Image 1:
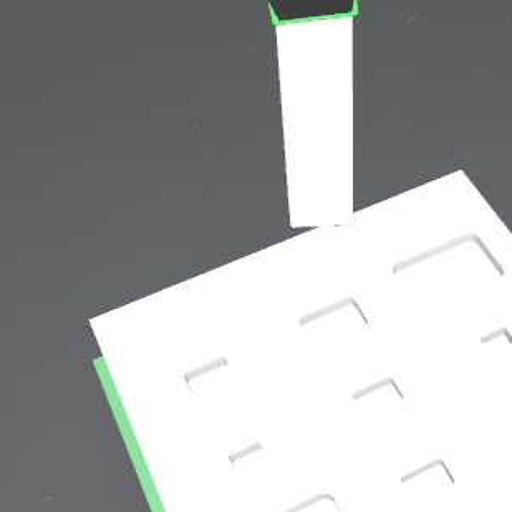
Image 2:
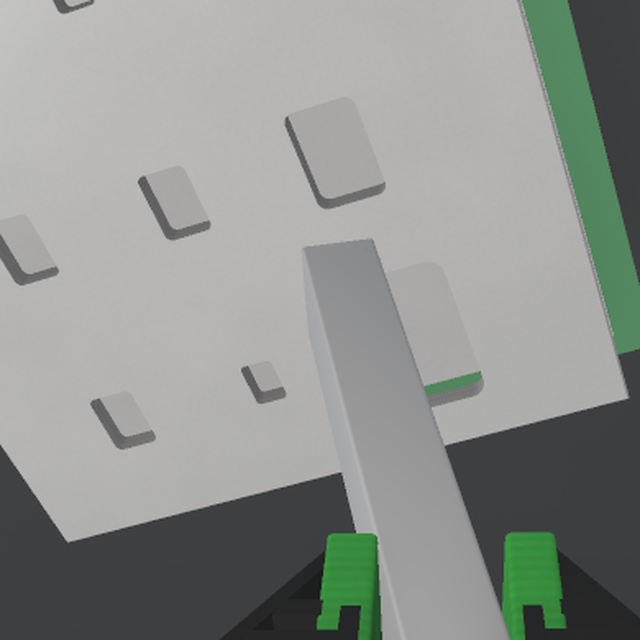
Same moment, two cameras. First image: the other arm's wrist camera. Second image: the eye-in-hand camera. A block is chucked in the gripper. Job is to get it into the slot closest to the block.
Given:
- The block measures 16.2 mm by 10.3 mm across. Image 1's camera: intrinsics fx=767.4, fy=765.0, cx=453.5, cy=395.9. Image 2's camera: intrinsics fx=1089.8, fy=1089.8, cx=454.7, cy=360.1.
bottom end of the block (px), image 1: (320,217)
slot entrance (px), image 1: (333,321)
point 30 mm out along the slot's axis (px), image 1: (319,259)
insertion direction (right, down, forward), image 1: [0.00, 0.49, 0.87]
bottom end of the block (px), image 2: (339,284)
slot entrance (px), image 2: (336,154)
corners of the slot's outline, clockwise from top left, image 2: (281,116), (351,94), (388,191), (320,211)
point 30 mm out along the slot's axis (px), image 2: (320,230)
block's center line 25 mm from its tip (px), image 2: (372,399)
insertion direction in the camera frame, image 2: [-0.01, -0.55, 0.84]
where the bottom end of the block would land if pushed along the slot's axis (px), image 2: (357,168)
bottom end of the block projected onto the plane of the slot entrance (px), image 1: (340,310)

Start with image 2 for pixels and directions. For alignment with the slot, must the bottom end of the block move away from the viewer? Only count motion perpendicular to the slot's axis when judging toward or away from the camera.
no

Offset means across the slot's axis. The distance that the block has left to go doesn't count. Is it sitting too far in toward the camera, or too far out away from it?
Too far out away from it

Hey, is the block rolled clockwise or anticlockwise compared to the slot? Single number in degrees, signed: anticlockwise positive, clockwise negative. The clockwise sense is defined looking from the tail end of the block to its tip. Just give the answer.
-18

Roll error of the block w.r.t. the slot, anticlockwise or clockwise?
clockwise

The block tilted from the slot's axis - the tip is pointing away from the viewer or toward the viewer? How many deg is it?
toward, 5°

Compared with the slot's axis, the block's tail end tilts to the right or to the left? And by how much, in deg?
right, 15°
